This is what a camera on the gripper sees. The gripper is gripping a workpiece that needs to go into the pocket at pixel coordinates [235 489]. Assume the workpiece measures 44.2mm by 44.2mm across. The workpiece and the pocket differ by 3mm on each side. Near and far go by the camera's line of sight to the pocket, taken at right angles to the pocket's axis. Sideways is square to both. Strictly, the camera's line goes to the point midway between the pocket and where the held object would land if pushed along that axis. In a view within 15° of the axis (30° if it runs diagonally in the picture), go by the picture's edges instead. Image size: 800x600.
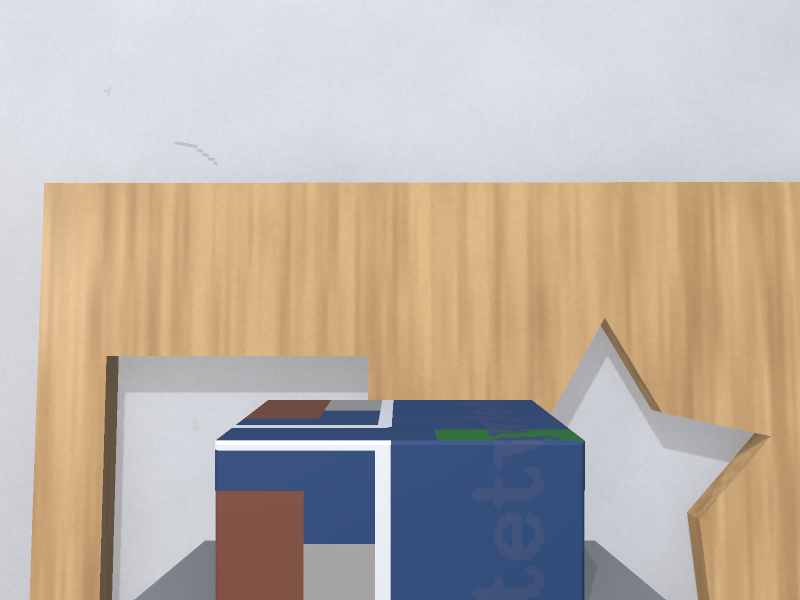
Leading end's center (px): [400, 531]
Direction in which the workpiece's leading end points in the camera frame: [0.00, 0.00, 1.00]
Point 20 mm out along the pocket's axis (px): [200, 520]
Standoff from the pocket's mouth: 12.4 mm
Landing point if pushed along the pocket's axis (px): [400, 510]

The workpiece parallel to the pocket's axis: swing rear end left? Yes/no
Yes

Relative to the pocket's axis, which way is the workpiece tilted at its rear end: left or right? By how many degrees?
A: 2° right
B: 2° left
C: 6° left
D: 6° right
A

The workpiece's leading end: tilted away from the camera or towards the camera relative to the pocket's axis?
Towards

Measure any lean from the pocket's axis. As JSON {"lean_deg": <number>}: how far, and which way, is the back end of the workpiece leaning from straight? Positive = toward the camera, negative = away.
{"lean_deg": -3}

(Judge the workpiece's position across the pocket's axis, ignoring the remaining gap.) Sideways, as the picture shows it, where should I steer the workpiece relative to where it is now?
Further left

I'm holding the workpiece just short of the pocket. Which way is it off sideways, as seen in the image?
Right.

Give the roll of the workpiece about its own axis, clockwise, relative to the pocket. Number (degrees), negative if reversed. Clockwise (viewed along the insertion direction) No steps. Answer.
0
